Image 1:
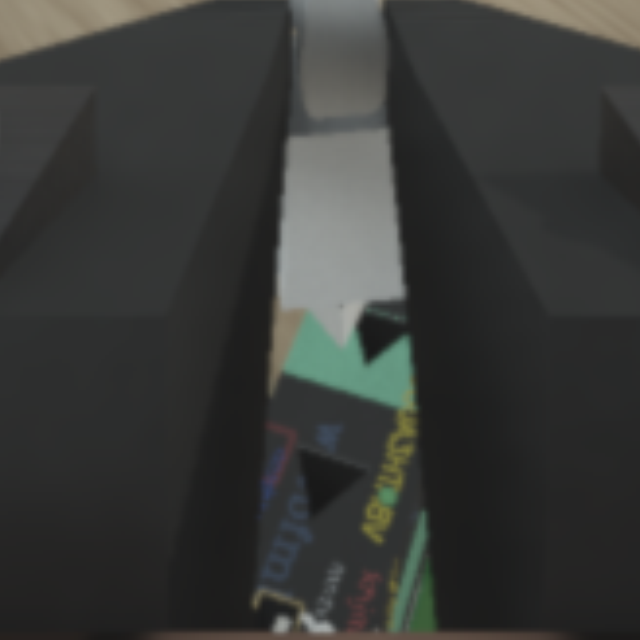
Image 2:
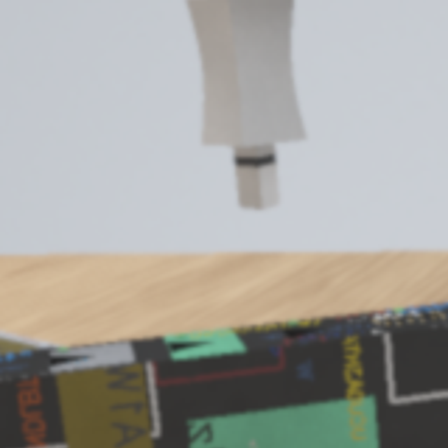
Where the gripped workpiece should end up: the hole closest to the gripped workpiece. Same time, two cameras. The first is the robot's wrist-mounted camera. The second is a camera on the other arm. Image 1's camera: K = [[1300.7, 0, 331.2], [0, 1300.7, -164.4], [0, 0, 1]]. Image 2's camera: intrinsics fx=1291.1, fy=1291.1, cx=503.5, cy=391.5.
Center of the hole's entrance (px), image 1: [325, 477]
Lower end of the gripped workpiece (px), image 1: [338, 317]
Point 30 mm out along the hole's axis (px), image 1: [325, 318]
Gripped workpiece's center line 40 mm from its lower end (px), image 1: [336, 52]
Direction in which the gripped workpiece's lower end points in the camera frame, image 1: [0.01, 0.83, 0.55]
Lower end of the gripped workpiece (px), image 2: [260, 207]
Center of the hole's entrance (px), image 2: [300, 331]
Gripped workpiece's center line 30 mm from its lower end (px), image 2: [243, 33]
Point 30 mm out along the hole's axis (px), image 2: [285, 168]
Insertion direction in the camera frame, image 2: [0.05, 0.96, 0.27]
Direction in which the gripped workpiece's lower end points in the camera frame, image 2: [0.05, 0.96, 0.27]
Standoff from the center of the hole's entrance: 23 mm
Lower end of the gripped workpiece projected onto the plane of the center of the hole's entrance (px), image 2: [273, 335]
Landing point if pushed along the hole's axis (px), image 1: [337, 438]
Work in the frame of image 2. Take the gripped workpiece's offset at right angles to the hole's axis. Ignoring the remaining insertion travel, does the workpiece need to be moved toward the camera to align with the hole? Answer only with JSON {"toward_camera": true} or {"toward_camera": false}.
{"toward_camera": false}
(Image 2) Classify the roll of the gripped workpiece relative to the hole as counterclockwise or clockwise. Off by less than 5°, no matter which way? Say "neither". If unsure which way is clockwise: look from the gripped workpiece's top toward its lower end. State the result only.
Counterclockwise
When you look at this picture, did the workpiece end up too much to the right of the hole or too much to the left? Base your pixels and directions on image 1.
right
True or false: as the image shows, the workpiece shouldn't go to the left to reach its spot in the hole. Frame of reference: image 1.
False
